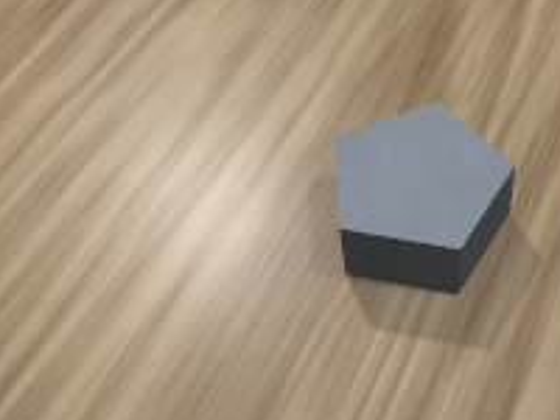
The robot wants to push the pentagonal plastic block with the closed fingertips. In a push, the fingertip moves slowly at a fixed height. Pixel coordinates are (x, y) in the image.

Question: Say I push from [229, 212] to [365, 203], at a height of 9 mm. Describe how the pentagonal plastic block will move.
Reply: It slides along with almost no turn.

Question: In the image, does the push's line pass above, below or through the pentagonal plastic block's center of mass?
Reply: Through it

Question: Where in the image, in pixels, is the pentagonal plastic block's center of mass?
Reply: [417, 198]

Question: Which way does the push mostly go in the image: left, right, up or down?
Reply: right
